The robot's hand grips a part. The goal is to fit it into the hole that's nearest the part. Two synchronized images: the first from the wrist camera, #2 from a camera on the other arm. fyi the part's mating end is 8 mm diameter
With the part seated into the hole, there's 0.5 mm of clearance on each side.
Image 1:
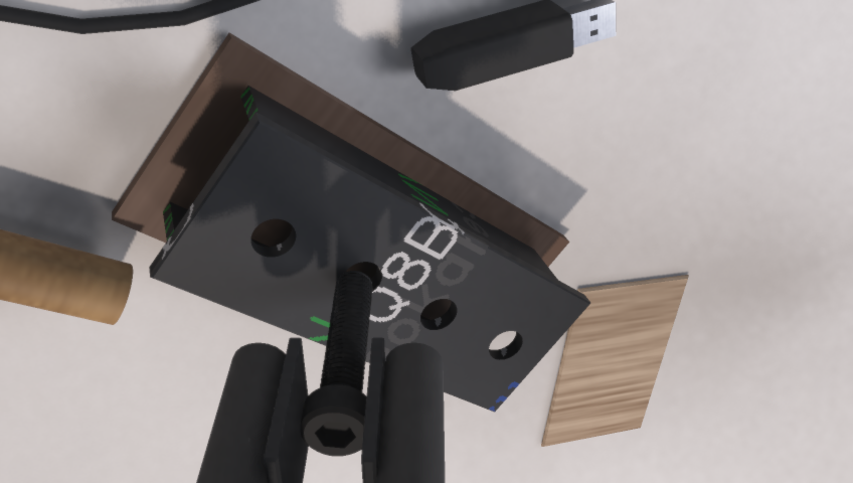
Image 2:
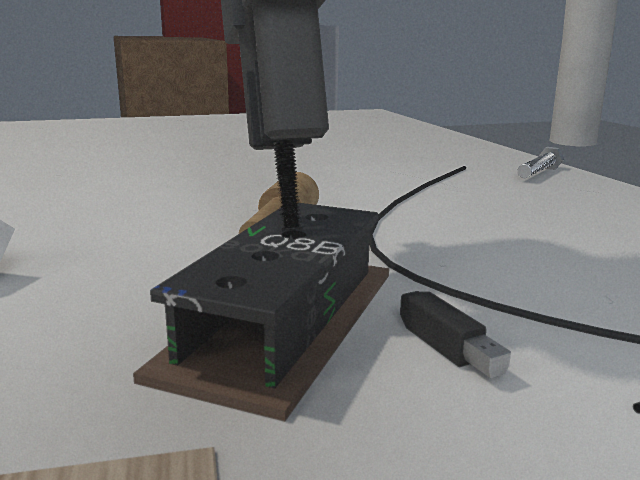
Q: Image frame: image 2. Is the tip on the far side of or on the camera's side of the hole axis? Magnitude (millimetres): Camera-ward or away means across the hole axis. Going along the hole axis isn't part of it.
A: Far side, 2.0 mm

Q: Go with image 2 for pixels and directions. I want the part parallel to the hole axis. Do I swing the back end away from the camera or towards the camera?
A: Towards

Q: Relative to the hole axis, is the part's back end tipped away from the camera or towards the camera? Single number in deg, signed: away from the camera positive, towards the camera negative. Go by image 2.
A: 18

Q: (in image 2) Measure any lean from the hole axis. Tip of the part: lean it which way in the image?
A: Left

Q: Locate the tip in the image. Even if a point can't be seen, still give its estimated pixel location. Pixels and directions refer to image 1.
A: [354, 284]

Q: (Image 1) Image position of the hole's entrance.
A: [362, 279]

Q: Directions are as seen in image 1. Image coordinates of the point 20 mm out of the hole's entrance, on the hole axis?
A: [388, 336]

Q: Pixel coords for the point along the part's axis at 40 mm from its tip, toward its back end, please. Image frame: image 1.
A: [336, 424]

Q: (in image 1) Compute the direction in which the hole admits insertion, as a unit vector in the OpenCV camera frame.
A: [-0.32, -0.53, 0.79]

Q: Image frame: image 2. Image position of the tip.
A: [292, 229]

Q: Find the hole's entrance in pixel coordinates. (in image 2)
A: [293, 234]

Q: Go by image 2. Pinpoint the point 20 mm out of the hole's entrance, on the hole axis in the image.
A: [293, 180]

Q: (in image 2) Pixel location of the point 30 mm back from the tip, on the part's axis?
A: [284, 146]

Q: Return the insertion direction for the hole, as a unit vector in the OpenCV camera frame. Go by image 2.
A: [-0.02, 0.94, 0.33]

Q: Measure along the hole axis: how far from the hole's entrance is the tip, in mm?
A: 1.3 mm

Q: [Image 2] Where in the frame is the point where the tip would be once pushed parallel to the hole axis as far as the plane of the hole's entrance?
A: [292, 232]

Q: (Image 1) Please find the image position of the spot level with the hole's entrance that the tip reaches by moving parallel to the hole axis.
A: [352, 280]

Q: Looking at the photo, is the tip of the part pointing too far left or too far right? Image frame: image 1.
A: It's pointing too far right.

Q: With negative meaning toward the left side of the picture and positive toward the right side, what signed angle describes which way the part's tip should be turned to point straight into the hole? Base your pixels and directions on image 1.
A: -18°

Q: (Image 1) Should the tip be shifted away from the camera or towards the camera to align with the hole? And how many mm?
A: Away, 0.6 mm
